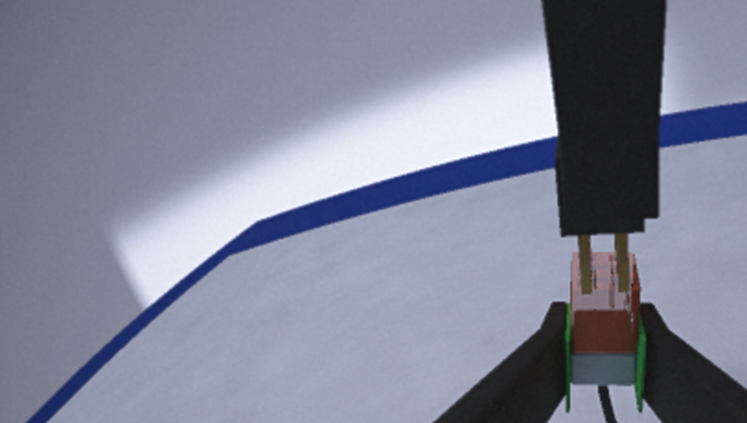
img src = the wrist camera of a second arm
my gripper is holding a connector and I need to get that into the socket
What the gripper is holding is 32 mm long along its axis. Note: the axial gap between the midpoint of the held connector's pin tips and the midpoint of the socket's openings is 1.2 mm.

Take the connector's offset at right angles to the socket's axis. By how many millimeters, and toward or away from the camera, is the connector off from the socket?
5.3 mm toward the camera.

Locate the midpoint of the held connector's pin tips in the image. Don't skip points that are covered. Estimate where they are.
[604, 273]

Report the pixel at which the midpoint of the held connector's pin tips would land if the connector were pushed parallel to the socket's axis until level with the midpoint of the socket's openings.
[604, 278]

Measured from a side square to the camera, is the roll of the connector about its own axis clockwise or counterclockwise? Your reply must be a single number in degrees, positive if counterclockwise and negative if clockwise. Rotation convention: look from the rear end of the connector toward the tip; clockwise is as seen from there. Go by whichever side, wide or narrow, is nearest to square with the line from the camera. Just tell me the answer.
0

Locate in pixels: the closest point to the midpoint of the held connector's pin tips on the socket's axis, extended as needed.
[604, 264]

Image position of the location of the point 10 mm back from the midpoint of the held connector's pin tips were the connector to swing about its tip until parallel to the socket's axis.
[605, 232]

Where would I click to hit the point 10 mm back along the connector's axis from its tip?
[602, 233]

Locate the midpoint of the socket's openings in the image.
[604, 269]

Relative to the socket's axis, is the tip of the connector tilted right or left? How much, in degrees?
Right, 4 degrees

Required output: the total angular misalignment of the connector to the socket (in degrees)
6 degrees
